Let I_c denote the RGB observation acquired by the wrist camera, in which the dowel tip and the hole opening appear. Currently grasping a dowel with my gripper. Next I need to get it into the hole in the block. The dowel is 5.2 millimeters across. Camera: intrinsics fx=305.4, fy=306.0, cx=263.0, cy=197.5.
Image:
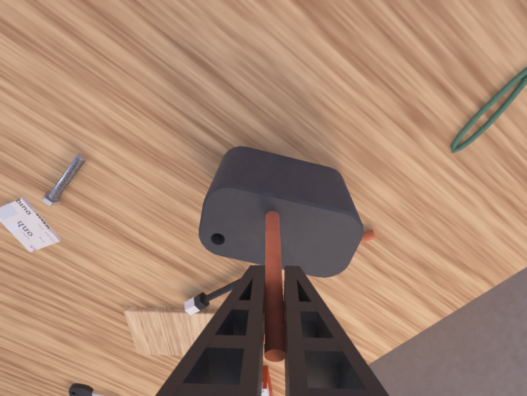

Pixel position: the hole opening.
(217, 239)
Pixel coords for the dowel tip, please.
(272, 216)
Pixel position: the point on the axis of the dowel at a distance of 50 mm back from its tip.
(274, 331)
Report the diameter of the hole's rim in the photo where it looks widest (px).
14 px
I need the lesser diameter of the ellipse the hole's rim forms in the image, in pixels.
11 px
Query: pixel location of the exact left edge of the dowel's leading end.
(265, 215)
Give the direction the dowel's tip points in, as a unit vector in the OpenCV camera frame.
[0.01, -0.53, 0.85]
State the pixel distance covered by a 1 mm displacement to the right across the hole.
2.4
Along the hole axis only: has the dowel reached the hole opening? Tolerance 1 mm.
Yes
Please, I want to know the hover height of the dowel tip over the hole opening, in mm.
0.3 mm
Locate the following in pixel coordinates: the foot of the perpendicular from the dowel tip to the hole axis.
(217, 239)
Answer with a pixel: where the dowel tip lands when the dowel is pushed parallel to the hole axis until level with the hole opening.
(272, 216)
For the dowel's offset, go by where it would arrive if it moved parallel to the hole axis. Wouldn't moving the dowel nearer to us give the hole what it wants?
No
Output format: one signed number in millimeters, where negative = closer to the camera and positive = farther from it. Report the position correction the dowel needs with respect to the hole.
15.7
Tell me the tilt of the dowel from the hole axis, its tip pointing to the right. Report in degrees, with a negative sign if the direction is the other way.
-2
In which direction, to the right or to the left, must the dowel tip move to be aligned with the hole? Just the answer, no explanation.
Left
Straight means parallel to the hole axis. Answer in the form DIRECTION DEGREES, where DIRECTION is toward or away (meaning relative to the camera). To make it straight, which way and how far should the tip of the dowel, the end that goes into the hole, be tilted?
away 3
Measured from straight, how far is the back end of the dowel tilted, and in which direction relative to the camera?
3°, away from the camera
